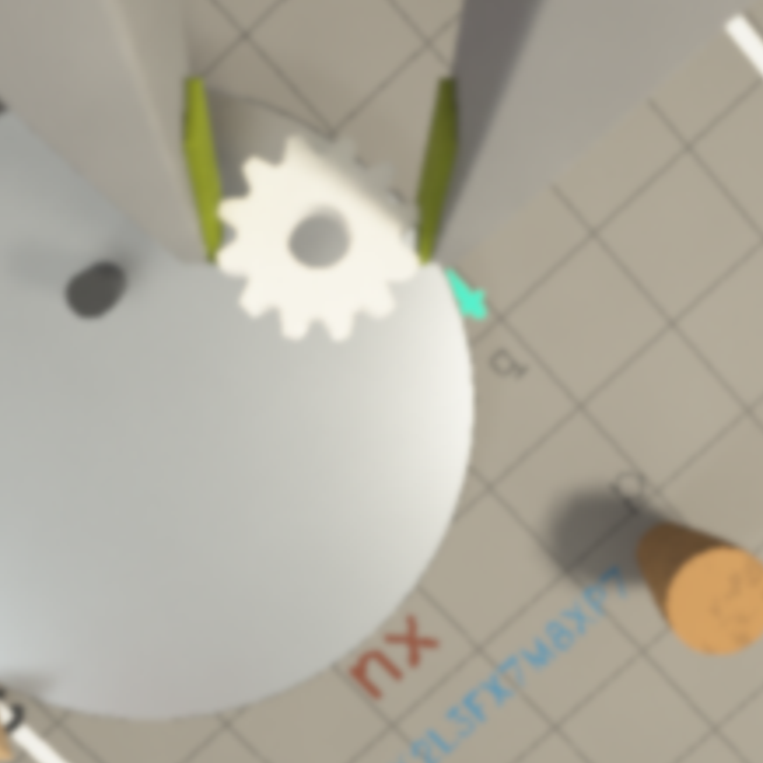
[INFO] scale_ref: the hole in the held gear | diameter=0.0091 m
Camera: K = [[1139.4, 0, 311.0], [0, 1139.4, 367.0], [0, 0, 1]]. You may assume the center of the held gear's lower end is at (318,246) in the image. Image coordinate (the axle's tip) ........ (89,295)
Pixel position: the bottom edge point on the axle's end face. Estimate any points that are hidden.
(90,319)
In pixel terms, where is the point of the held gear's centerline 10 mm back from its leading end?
(318,238)
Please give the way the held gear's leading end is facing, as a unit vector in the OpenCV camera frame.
[0.00, 0.00, 1.00]
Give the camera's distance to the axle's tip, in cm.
18.7 cm
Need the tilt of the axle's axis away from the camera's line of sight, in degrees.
10°
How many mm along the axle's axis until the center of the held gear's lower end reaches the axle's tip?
Hard to tell from nearly end-on: probably 14 to 34 mm. A side view would settle it.
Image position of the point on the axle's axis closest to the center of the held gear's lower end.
(71,309)
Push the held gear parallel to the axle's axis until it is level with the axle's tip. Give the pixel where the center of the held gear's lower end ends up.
(311,238)
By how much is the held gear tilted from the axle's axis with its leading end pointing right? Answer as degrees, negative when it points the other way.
3
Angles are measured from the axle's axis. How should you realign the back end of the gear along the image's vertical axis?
Tilt it down
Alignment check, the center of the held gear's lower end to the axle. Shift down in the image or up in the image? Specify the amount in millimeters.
down, 8.9 mm
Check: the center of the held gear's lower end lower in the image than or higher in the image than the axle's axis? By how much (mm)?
higher, 8.9 mm
